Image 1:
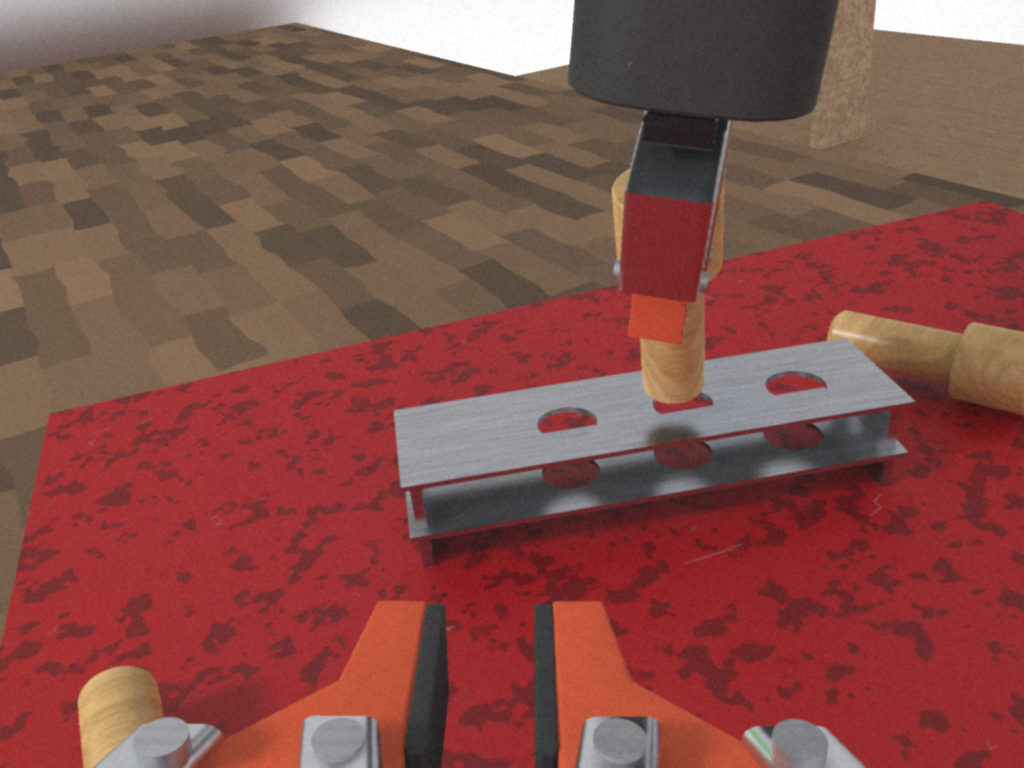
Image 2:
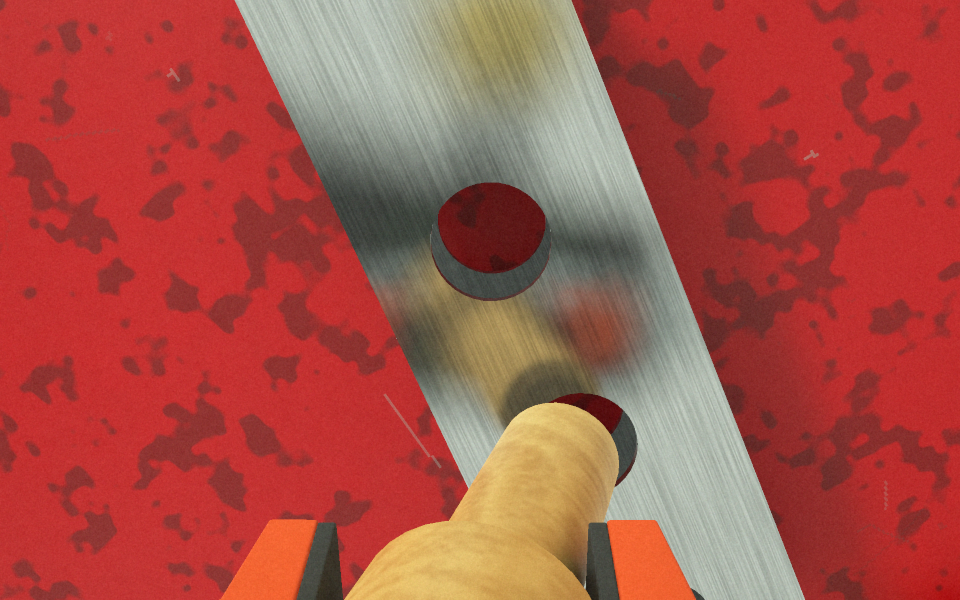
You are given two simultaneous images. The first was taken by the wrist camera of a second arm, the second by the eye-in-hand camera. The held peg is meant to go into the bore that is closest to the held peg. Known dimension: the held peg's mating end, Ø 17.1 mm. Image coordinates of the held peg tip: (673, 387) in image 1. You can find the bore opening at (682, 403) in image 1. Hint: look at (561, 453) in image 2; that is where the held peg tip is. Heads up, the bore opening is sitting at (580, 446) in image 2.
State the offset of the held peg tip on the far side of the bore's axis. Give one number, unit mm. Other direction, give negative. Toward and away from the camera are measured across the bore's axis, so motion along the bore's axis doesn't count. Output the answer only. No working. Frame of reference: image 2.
-2.8
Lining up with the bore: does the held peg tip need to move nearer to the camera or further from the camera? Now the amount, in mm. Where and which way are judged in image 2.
Further, 2.8 mm
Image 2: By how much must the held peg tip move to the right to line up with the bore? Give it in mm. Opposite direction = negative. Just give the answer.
2.9
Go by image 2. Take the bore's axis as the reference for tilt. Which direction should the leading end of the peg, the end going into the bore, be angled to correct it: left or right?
left
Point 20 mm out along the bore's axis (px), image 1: (682, 342)
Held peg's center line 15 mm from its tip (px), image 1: (672, 347)
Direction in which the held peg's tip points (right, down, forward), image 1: [0.14, 0.72, 0.68]
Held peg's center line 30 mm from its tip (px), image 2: (511, 563)
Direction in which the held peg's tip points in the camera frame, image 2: [0.27, -0.27, 0.93]
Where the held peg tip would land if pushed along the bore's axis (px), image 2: (558, 432)
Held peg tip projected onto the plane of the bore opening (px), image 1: (673, 409)
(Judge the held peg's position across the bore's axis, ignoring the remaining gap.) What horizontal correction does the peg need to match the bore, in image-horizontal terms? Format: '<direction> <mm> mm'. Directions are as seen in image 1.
right 2.6 mm
